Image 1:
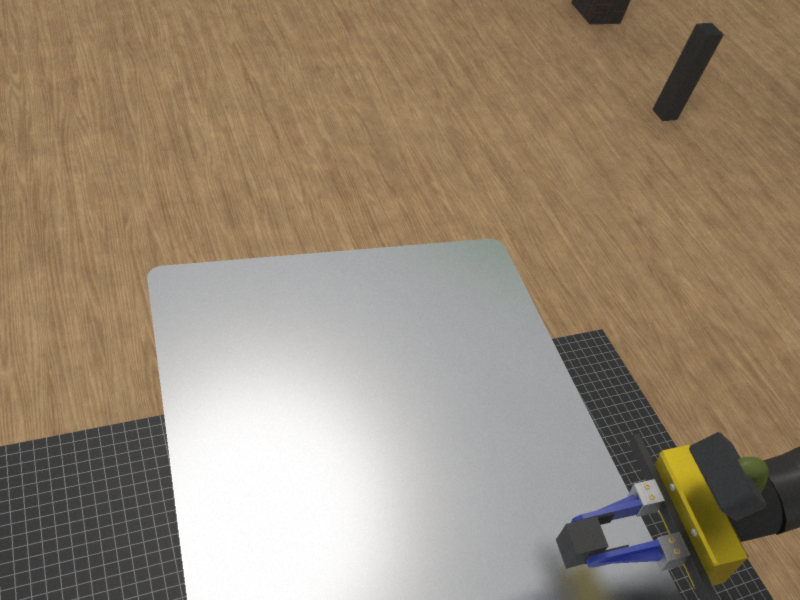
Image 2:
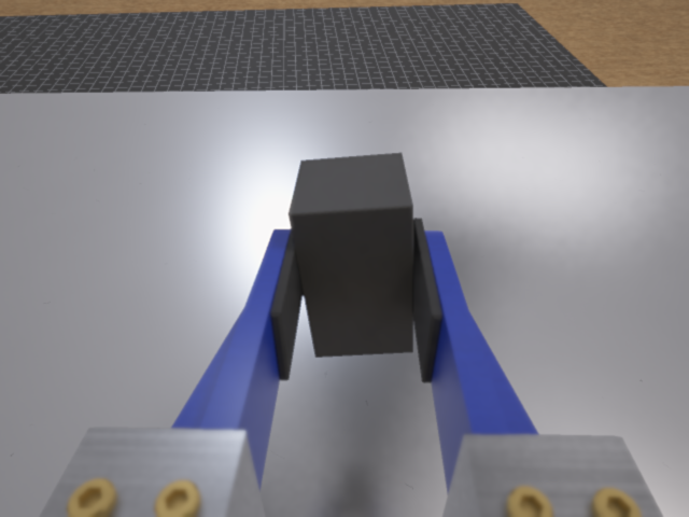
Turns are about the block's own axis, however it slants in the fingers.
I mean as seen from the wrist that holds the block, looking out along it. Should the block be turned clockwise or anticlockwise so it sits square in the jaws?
Clockwise
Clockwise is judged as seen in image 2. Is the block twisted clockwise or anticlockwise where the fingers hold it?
Anticlockwise
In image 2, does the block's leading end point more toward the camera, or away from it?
Away
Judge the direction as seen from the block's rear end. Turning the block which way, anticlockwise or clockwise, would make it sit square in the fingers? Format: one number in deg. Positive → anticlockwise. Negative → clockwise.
-5
